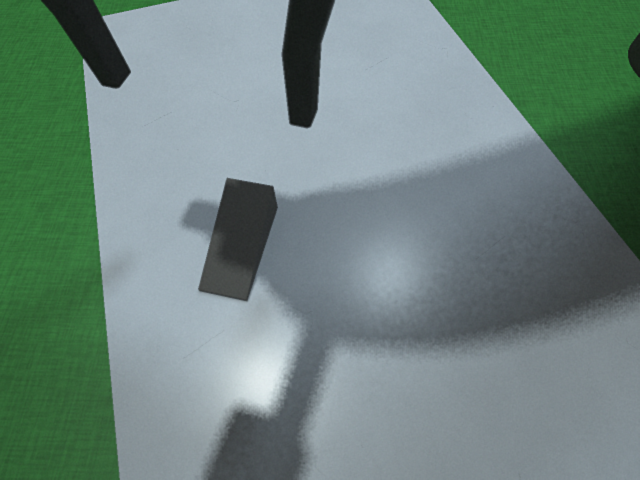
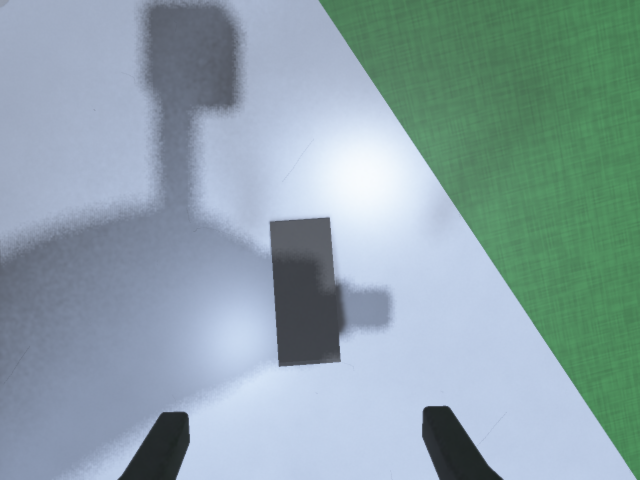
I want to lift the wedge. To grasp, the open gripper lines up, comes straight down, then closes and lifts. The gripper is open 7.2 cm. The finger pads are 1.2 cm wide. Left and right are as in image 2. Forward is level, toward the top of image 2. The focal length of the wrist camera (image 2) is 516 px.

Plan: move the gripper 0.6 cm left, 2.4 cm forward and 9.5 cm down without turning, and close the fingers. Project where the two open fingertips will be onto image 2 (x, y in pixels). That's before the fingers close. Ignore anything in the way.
(218, 272) and (368, 270)

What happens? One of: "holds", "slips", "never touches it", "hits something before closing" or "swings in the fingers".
holds

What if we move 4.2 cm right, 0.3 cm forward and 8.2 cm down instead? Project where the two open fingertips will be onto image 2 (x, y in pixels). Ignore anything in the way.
(319, 323) and (472, 320)
